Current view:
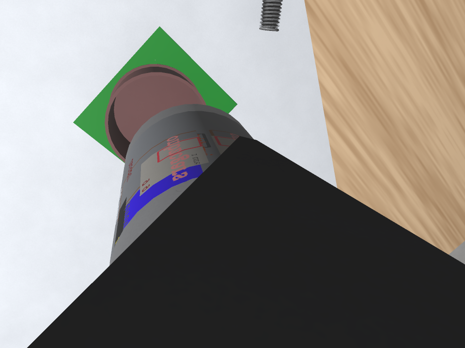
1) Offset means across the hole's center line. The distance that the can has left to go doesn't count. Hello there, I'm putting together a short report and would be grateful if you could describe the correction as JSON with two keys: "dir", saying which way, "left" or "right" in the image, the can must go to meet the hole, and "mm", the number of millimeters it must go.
{"dir": "left", "mm": 13}

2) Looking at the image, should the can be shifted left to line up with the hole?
Yes

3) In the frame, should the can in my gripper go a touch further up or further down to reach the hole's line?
up

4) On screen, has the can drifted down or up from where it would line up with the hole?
Down
